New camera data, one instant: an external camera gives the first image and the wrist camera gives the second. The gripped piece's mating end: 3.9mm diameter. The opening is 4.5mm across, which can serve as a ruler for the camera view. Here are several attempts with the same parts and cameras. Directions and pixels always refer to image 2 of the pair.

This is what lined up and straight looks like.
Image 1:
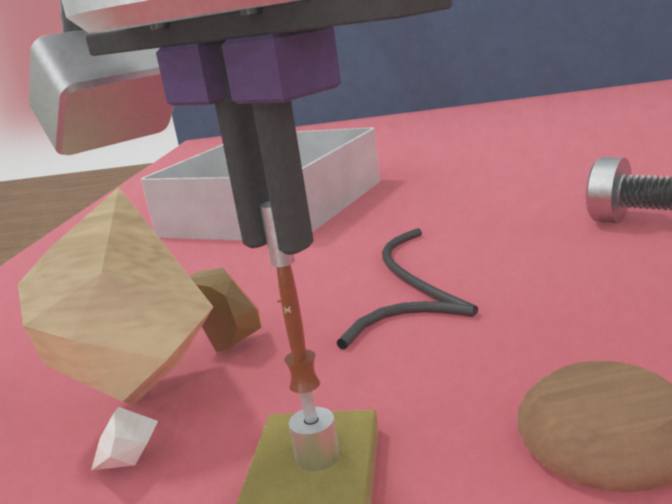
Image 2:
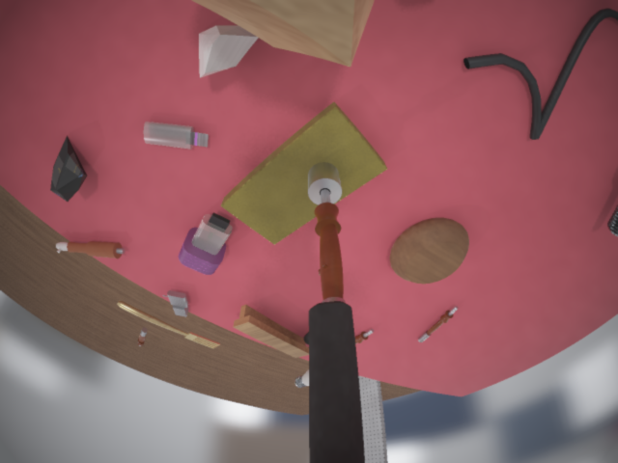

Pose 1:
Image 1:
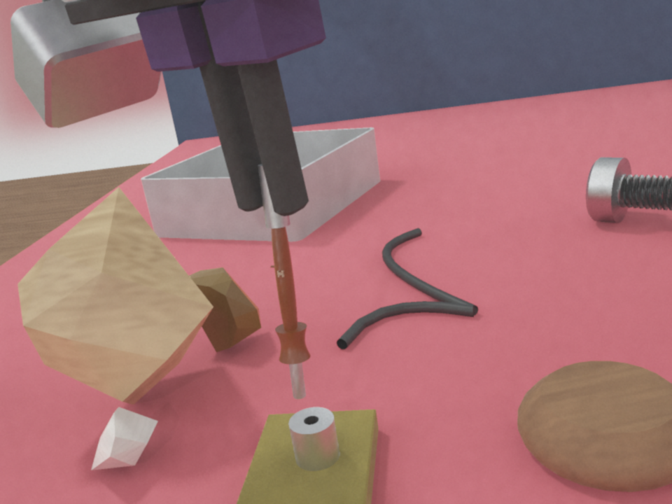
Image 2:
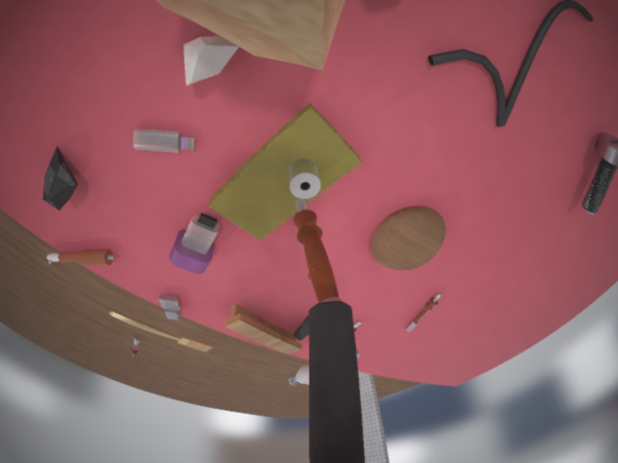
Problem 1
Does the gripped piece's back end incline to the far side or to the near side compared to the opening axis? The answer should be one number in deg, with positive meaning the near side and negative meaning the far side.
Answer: +2

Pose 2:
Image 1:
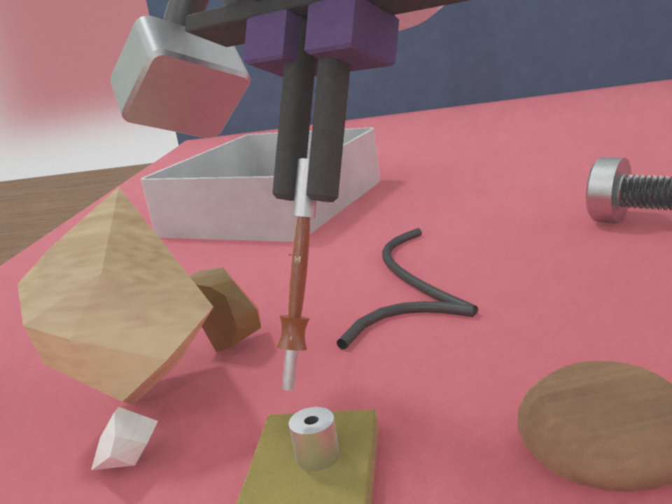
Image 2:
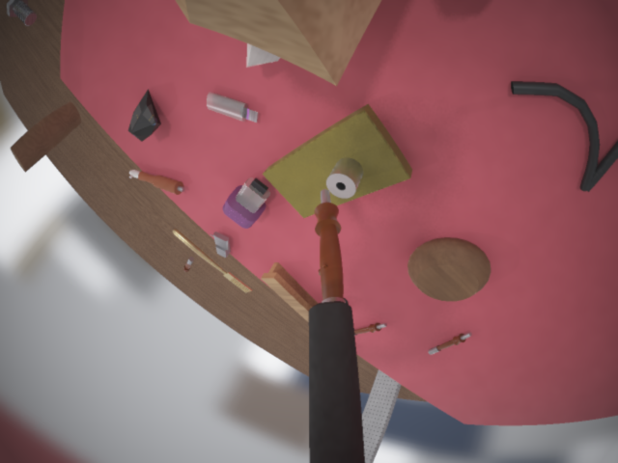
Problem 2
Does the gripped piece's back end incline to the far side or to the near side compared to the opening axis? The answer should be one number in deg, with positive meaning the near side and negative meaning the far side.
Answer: +14
